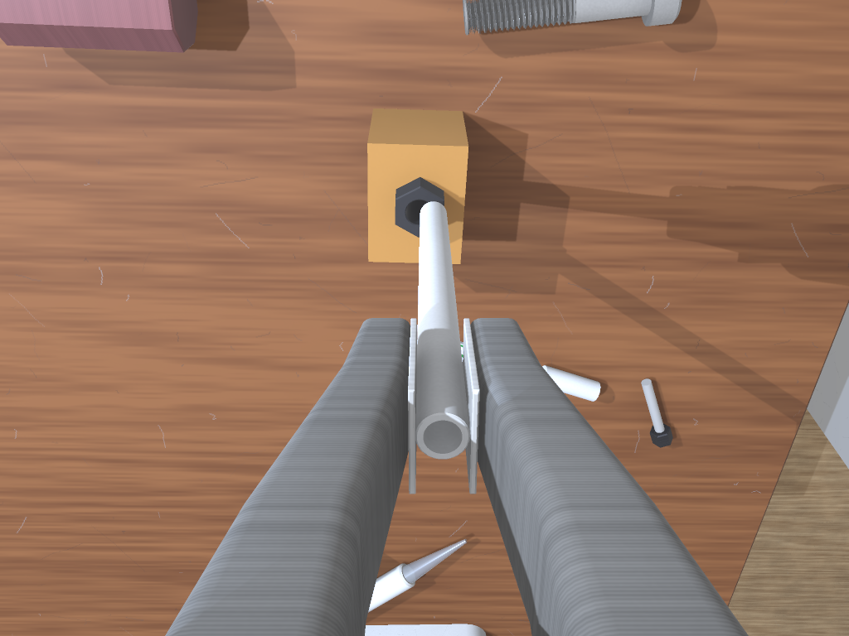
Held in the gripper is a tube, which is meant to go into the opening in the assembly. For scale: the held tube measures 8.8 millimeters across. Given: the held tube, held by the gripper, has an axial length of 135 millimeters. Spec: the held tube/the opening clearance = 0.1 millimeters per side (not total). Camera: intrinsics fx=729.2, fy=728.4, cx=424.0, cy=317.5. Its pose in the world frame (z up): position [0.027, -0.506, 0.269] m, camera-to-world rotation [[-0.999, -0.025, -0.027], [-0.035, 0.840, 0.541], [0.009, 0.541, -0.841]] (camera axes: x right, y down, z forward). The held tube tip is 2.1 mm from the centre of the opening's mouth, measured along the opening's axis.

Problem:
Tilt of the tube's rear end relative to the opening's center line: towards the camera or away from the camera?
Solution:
Towards
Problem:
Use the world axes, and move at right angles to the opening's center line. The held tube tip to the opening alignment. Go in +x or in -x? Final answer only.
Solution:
+x
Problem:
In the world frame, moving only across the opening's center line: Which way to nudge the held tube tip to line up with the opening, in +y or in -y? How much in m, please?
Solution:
0.001 m +y
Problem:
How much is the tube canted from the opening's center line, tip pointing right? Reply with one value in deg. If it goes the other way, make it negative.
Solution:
0.3
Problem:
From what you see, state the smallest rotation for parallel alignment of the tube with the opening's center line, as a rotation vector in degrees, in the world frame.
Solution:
[-9, -1, 0]
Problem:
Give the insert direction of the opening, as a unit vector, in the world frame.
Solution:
[0.00, 0.00, -1.00]
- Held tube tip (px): [433, 214]
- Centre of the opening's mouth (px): [419, 212]
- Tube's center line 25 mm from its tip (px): [434, 236]
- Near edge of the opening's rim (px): [419, 200]
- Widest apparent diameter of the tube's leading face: 27 px
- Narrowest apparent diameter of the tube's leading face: 26 px
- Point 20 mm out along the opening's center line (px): [419, 240]
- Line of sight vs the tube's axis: 15.3 deg
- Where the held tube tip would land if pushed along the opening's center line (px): [433, 211]
